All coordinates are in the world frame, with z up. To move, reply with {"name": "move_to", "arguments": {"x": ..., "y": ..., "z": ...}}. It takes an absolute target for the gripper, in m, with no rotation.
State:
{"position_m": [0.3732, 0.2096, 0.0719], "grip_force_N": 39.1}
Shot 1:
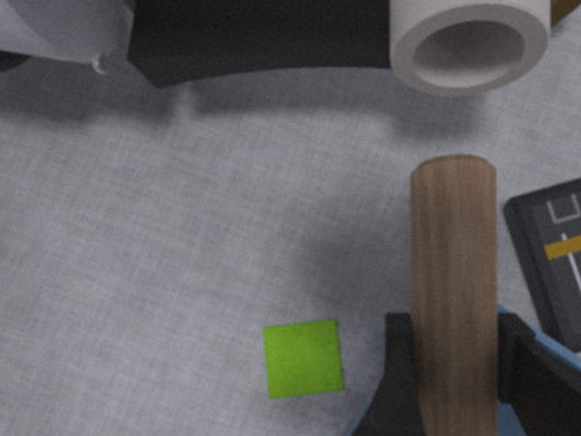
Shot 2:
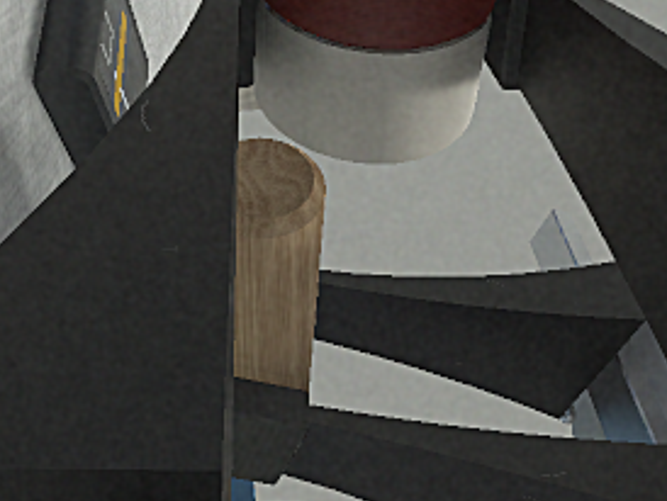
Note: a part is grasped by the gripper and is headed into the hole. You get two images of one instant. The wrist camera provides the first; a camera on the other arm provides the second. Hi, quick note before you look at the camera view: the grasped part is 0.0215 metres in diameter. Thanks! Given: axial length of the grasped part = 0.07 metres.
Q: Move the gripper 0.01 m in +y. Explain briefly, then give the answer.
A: Now at [0.3732, 0.2096, 0.0719]
Move by [0.0000, 0.0100, 0.0000]
x: 0.3732 + 0.0000 = 0.3732
y: 0.2096 + 0.0100 = 0.2196
z: 0.0719 + 0.0000 = 0.0719
Answer: {"name": "move_to", "arguments": {"x": 0.3732, "y": 0.2196, "z": 0.0719}}
